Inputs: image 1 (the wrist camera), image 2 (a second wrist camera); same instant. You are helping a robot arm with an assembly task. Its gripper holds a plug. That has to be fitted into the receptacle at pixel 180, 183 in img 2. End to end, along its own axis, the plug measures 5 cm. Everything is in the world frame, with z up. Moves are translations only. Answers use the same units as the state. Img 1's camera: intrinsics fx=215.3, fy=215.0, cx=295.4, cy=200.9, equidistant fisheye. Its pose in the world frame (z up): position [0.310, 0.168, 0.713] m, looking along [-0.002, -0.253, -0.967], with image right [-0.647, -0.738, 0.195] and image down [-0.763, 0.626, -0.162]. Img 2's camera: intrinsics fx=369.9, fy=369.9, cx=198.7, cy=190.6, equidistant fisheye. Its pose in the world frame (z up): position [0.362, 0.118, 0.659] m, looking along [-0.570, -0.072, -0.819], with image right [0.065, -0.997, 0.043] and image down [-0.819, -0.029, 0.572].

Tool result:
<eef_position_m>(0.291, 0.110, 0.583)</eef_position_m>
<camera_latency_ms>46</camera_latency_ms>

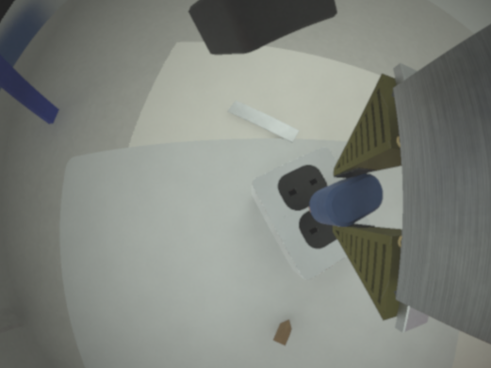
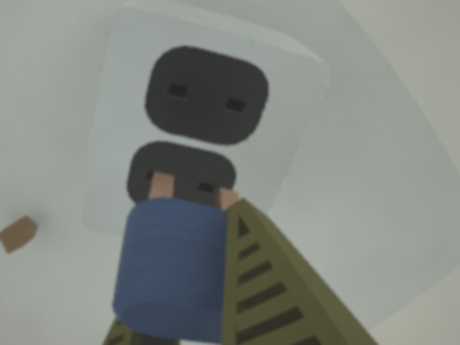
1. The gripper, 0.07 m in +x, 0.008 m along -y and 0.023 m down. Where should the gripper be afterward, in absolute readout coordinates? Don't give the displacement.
(0.361, 0.102, 0.560)
